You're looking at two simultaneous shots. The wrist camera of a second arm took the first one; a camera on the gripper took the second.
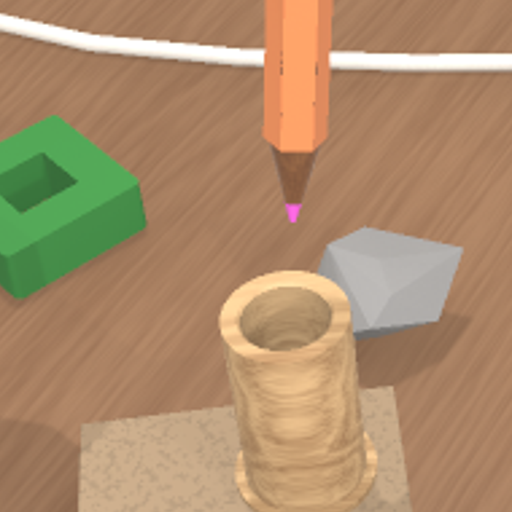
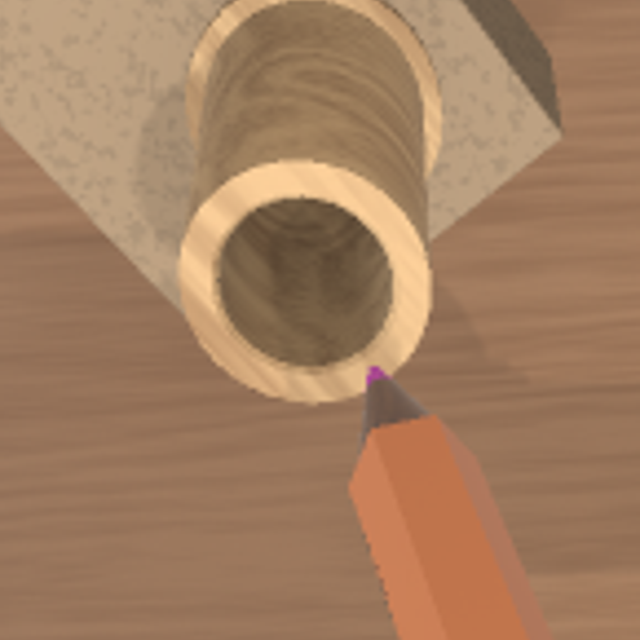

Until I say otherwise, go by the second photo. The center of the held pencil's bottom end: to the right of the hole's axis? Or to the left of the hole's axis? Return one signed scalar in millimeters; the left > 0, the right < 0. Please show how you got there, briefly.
Leading end at (373, 371), hole at (305, 287)
Gap along the axis ≈ 17.7 mm
Pushed straight in, it lands at (374, 280)
Its miss has a component of 68.1 px to the right
Scale that way ≈ 10.73 px/mm
Offset = 68.1 / 10.73 = 6.3 mm
Answer: -6.3
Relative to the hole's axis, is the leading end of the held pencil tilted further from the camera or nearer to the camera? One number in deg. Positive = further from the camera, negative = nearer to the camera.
0
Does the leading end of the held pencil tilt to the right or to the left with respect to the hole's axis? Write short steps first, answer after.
Leading end at (373, 371)
30 mm back along its center line: (445, 558)
If it were straight, that would be at (373, 558)
The difference has a component of 72.1 px to the right
At about 12.88 px/mm, that's 72.1 / 12.88 = 5.6 mm
Its back end leans asin(5.6 / 30) = 11° that way, so its leading end points to the left
Answer: Left
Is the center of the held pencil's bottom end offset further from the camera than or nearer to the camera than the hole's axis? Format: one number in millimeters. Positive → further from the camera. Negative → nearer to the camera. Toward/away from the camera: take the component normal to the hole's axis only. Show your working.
The second photo: leading end at (373, 371), hole at (305, 287)
The first photo: leading end at (292, 220), hole at (285, 315)
Let g be the gap along the axis, d the offset away from the second photo's camera, and s the offset to the right in the second photo
s ≈ 6.3 mm
In the second photo it looks 6.3 mm out along the axis: 0.43 g + 0.9 d - 0.03 s = 6.3
In the first photo it looks 16.4 mm out along the axis: 0.71 g - 0.5 d + 0.49 s = 16.4
Solving: g = 17.8 mm, d = -1.3 mm
Answer: -1.3
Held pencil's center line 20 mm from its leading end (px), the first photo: (295, 122)
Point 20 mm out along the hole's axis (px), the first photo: (273, 233)
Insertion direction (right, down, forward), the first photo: [0.05, 0.76, 0.65]
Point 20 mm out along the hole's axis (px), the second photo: (300, 391)
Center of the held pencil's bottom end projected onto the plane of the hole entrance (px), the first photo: (302, 292)
